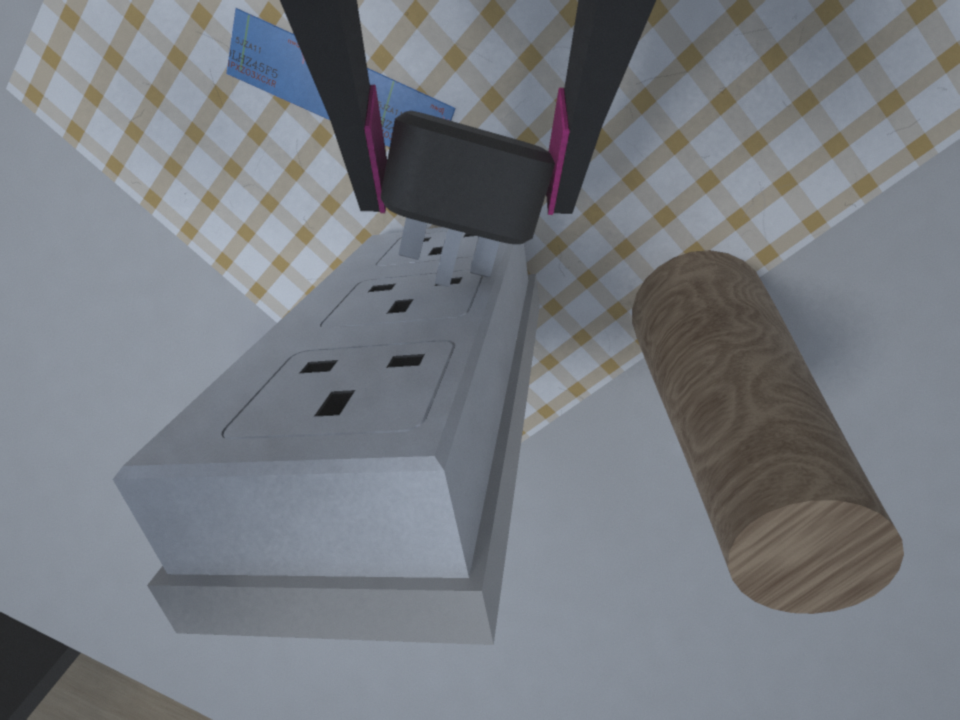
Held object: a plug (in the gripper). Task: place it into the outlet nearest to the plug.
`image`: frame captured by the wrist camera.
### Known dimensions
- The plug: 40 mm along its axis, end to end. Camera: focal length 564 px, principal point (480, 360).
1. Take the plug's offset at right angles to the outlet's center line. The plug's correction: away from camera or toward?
Away from the camera.
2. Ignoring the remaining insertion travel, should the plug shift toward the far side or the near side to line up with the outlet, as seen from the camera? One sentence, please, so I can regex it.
It should shift toward the far side.
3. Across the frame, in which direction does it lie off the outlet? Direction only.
right
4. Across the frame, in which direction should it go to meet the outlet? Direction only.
left
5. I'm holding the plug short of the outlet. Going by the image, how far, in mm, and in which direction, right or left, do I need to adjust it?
11.8 mm, left
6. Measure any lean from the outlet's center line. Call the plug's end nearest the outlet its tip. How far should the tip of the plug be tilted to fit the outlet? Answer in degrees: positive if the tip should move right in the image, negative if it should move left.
+24°
